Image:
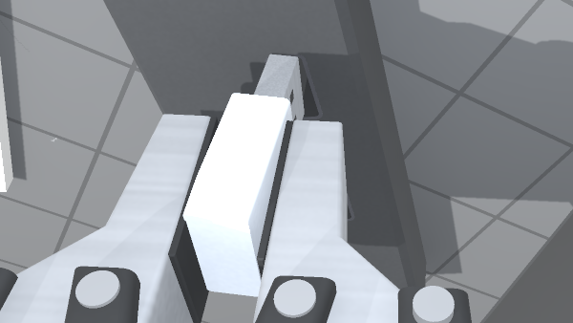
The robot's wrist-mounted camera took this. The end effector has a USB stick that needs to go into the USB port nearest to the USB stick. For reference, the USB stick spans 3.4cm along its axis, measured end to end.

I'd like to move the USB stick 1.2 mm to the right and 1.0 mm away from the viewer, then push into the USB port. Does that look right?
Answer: No. Swing the USB stick's rear end 5° to the right, pivoting on its tip. Turn it 9° anticlockwise, as seen from its rear end. Then make that move, and guide it straight in.
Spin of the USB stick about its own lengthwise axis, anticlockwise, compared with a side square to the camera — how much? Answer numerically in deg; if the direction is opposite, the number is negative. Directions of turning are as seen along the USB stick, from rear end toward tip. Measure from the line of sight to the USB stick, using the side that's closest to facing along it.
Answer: 20
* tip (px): (287, 84)
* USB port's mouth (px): (294, 88)
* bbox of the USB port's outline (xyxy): [267, 56, 319, 118]
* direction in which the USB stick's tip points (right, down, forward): [0.12, -0.72, 0.68]
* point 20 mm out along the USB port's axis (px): (274, 184)
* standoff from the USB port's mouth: 0.4 mm
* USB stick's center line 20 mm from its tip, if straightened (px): (266, 180)
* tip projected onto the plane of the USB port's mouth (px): (288, 82)
